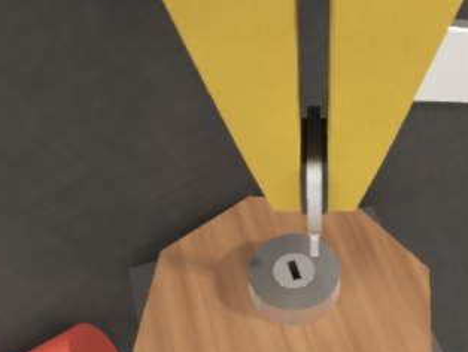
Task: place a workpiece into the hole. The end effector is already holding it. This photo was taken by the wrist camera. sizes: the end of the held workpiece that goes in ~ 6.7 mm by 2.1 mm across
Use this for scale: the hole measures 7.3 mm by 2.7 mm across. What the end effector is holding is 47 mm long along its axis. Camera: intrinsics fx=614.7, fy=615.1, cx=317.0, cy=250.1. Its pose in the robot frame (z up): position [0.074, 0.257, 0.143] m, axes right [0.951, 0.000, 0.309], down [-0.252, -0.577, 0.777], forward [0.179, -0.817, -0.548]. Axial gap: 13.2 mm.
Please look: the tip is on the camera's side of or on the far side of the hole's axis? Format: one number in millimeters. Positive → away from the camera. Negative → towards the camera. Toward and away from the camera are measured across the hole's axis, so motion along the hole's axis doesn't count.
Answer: -3
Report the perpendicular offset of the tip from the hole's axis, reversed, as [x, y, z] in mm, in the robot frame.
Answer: [-5.2, 0.0, -4.7]
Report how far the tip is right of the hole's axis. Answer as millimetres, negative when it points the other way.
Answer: 6
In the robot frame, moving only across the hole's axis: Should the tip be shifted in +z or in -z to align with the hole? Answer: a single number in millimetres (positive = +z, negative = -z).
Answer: -5
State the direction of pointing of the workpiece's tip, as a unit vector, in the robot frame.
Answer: [0.00, -1.00, 0.00]
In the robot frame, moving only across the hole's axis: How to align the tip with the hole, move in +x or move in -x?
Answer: -x
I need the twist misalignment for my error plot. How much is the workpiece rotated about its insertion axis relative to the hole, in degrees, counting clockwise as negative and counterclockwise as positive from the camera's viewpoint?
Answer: -18°
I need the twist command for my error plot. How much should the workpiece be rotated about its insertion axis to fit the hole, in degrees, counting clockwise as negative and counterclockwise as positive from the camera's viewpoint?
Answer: 18°
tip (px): (314, 253)
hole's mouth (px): (294, 270)
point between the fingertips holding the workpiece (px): (314, 191)
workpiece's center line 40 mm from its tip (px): (314, 155)
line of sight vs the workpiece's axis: 35°
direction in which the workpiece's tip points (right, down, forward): [0.00, 0.58, 0.82]
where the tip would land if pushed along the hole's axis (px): (314, 278)
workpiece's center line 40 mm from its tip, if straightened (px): (314, 155)
